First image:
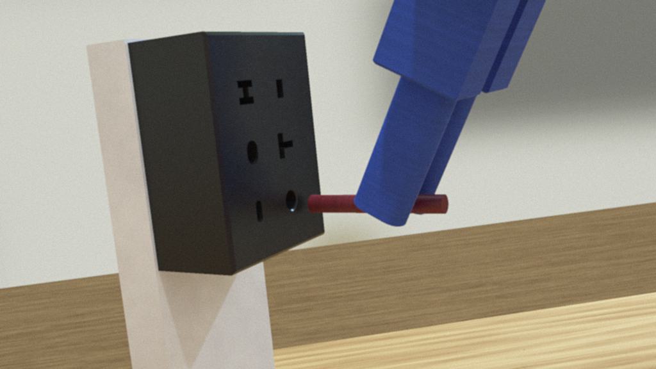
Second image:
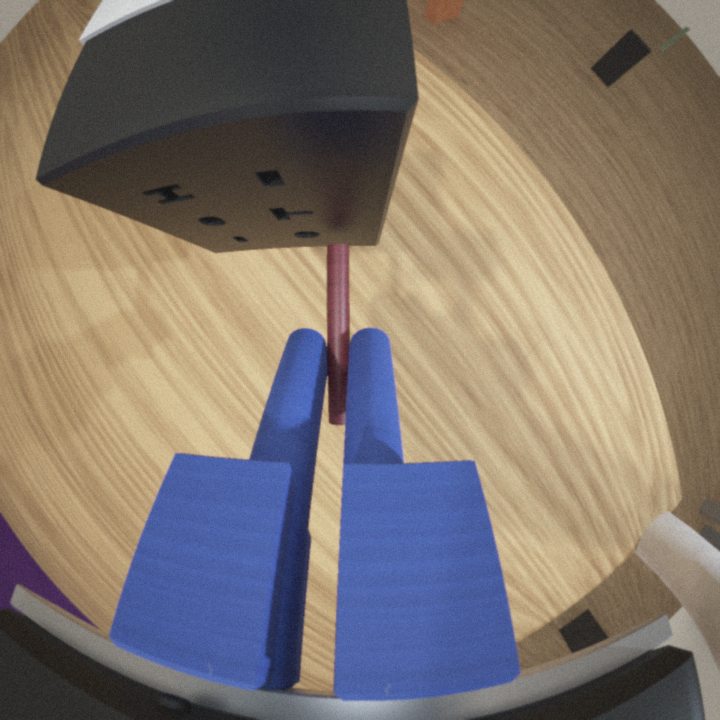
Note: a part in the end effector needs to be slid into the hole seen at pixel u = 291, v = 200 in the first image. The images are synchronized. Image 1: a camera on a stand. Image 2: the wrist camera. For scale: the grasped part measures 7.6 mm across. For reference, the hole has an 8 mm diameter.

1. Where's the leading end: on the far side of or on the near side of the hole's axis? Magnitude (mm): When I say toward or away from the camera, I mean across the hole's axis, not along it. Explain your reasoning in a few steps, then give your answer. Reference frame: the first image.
The first image: leading end at (312, 203), hole at (291, 200)
The second image: leading end at (338, 246), hole at (306, 234)
Let g be the gap along the axis, d the offset away from the first image's camera, and s the offset downward in the first image
s ≈ 1.5 mm
In the first image it looks 8.7 mm out along the axis: 0.83 g + 0.56 d = 8.7
In the second image it looks 10.4 mm across the axis (right is positive): 1.0 d - 0.03 s = 10.4
Solving: g = 3.4 mm, d = 10.4 mm
Answer: Far side, 10.4 mm
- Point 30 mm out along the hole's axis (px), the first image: (355, 200)
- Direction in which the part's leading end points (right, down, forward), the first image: [-0.86, 0.01, 0.51]
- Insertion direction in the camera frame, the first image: [-0.86, 0.01, 0.51]
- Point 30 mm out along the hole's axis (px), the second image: (306, 326)
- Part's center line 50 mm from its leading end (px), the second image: (339, 395)
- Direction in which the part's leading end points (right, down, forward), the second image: [0.00, -0.99, -0.13]
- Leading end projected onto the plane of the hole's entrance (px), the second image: (338, 236)
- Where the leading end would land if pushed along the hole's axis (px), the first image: (305, 203)

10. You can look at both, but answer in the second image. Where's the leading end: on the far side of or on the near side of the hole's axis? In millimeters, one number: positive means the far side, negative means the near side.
+2.3

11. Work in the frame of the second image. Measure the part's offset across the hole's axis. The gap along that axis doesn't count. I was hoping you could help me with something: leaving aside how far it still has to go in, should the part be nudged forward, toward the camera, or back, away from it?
forward
